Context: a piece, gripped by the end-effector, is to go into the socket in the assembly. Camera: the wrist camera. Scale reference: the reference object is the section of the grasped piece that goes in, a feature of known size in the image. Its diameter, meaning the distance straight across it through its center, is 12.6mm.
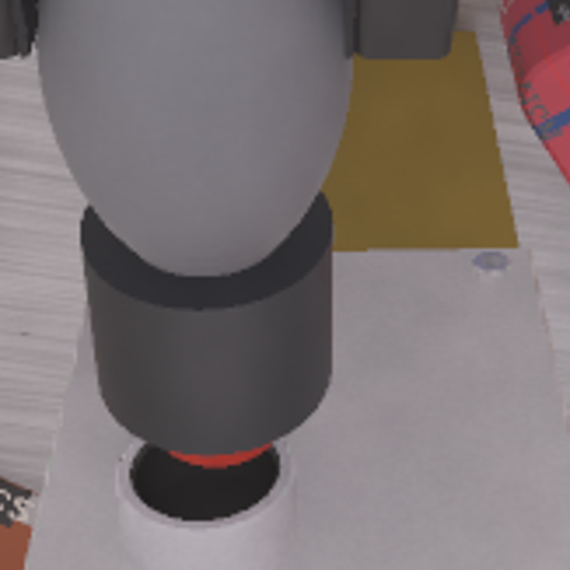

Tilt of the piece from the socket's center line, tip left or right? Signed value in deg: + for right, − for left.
0

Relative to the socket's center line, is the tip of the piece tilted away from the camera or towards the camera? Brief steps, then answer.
If it were straight, the piece would be seen about 51° from end-on
It's seen about 43° from end-on
Its back end leans 51 - 43 = 8° towards the camera, so its tip points away from the camera
Final answer: away
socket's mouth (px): (205,468)
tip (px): (218,416)
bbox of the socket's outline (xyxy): [134, 422, 275, 517]
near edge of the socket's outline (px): (208,517)
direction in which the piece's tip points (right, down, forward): [0.00, 0.80, 0.60]
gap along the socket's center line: 6.1 mm
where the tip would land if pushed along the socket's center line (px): (221,467)
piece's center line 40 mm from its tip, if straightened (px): (189,21)
